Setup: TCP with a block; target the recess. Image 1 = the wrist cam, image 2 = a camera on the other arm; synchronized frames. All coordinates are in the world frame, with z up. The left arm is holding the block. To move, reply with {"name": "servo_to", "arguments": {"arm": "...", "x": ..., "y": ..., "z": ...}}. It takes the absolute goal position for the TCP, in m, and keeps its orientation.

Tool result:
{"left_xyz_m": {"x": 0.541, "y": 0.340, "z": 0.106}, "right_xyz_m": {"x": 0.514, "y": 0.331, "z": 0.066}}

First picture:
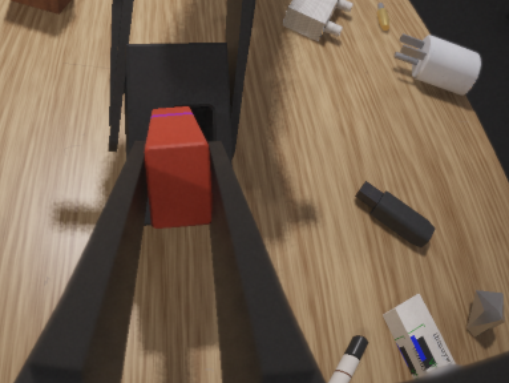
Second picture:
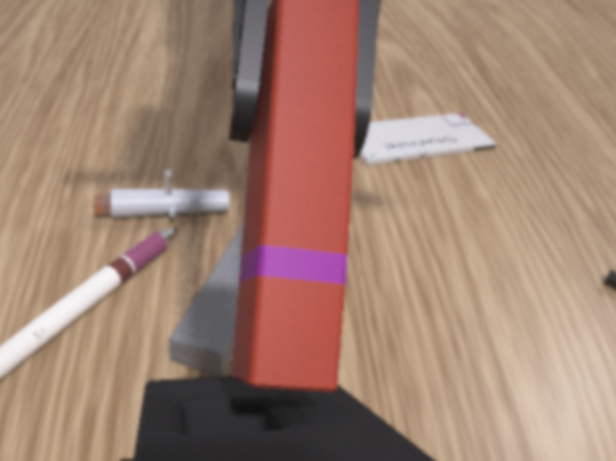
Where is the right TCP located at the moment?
{"x": 0.514, "y": 0.331, "z": 0.066}
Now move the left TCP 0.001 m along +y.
{"name": "servo_to", "arguments": {"arm": "left", "x": 0.541, "y": 0.341, "z": 0.106}}
